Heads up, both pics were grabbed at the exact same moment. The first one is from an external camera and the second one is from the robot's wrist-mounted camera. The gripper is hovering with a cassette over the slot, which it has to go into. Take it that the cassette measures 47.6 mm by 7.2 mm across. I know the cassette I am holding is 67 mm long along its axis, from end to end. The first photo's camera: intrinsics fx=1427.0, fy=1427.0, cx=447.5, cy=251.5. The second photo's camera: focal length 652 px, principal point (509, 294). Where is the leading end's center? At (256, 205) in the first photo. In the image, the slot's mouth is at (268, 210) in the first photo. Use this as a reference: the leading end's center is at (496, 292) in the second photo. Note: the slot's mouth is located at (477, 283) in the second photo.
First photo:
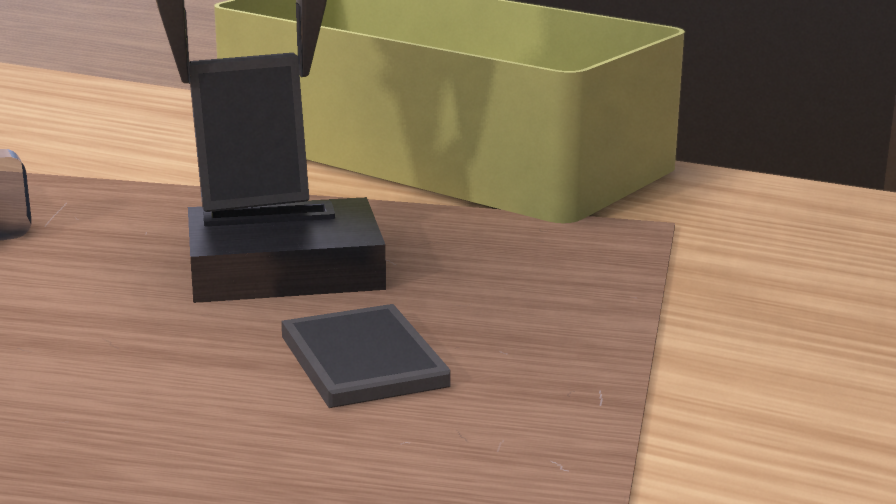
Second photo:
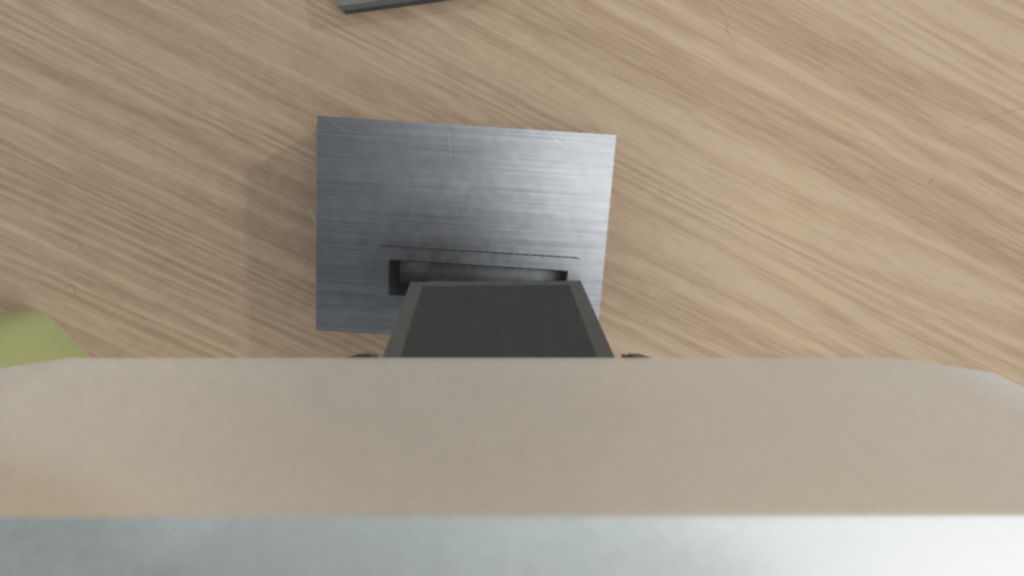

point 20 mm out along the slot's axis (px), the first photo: (267, 168)
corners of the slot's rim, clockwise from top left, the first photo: (212, 210), (323, 203), (325, 211), (212, 217)
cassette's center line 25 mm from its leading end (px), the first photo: (251, 151)
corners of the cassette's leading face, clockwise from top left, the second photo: (415, 284), (576, 283), (575, 299), (416, 301)
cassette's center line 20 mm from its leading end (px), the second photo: (496, 317)
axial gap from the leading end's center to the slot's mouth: 2 mm
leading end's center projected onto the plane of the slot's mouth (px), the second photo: (496, 290)
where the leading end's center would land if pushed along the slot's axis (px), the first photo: (256, 210)

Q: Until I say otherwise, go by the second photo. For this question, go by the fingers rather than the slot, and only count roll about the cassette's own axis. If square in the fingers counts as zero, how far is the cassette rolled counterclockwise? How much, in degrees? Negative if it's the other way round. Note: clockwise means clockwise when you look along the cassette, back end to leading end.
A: 0

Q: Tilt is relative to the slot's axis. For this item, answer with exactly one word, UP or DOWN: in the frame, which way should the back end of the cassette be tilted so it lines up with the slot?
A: UP

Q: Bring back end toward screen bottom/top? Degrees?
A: Toward screen top, 7°

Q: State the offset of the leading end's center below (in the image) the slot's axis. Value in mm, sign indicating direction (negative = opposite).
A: 2

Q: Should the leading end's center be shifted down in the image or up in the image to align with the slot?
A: up

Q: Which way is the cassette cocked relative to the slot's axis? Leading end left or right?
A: left

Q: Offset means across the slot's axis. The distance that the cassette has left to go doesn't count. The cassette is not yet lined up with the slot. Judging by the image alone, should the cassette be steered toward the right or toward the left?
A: Toward the left

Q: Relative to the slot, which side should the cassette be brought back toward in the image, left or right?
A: Left

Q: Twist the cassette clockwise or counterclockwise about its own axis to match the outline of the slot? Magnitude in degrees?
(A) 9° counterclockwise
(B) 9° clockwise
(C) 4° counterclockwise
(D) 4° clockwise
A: D

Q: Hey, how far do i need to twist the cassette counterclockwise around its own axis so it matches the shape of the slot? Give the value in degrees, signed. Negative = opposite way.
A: -4

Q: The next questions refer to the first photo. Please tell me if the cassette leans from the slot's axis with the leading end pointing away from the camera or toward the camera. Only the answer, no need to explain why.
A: toward

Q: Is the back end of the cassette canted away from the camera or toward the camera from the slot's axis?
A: away

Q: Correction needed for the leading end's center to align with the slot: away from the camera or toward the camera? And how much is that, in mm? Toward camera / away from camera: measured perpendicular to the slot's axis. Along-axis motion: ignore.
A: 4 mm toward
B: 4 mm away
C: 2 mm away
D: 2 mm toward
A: D
